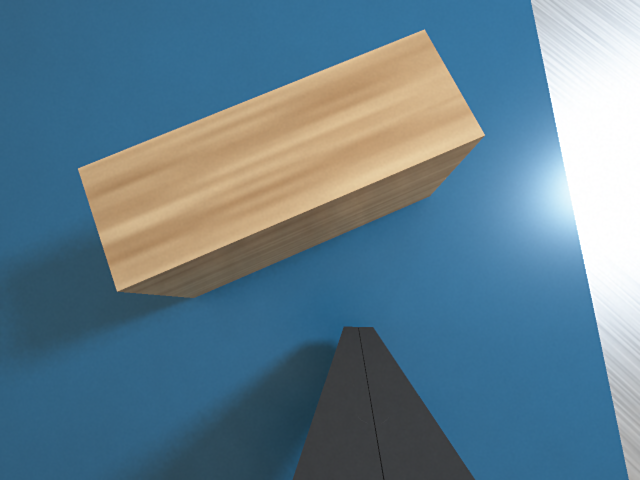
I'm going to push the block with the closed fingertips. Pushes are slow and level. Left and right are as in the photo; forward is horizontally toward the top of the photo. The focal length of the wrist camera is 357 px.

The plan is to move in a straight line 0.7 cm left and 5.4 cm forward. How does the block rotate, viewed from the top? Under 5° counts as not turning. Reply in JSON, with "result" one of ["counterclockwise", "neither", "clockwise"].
{"result": "counterclockwise"}

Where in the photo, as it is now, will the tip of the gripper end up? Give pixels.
(335, 189)

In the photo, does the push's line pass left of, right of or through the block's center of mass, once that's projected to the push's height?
Right of it

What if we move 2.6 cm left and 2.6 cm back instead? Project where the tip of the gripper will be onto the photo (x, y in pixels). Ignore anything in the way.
(279, 425)

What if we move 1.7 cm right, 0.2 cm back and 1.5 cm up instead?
(420, 354)

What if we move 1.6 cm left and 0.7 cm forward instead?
(308, 321)
